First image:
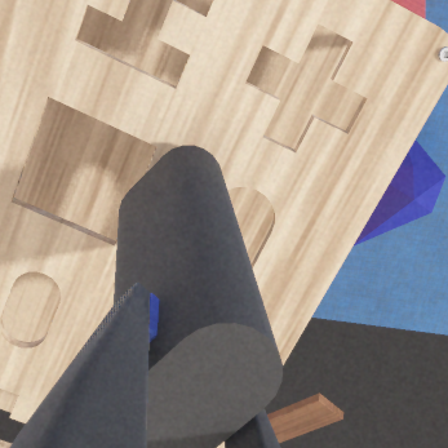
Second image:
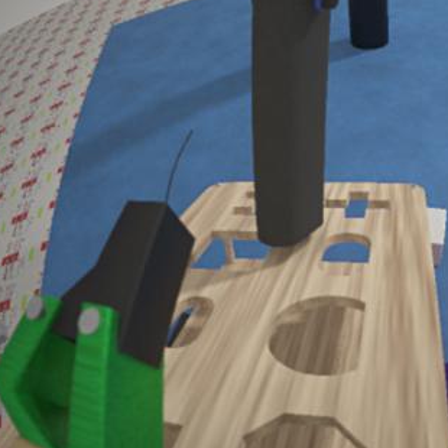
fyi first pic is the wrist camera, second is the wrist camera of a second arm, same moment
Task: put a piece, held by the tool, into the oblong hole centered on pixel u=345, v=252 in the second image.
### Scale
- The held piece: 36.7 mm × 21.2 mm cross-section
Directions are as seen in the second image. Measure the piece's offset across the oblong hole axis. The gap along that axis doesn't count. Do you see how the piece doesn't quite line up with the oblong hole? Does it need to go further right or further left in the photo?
It needs to go further right.

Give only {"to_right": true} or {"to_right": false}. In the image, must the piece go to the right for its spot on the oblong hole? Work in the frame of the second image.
{"to_right": true}

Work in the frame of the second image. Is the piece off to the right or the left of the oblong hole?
It's off to the left.

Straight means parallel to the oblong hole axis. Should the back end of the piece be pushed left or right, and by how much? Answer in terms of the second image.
Left, 4°

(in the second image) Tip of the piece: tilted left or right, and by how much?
Left by 4°

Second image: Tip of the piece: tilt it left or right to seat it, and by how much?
Right by 4°

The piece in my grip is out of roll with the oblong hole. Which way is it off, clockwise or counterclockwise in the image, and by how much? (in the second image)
Clockwise, by 21°.

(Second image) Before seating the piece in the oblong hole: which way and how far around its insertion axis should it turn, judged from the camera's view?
counterclockwise 21°

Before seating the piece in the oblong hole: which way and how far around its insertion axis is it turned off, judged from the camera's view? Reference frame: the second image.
clockwise 21°

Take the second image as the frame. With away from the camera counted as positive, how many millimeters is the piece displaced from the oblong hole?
12 mm

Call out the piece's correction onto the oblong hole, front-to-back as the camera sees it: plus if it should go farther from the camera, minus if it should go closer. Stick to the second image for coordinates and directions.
-12 mm
